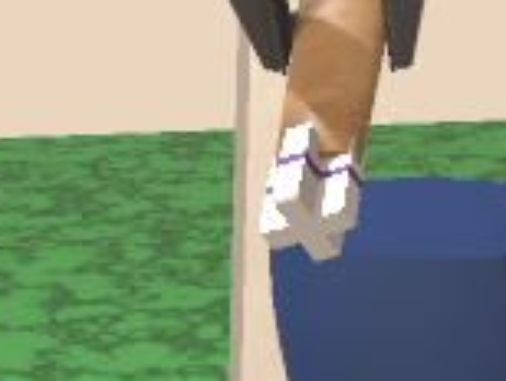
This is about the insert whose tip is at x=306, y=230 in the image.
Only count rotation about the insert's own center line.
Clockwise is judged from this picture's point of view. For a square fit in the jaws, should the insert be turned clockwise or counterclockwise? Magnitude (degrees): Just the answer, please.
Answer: 20.3° clockwise
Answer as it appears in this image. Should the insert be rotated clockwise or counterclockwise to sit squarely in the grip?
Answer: Clockwise
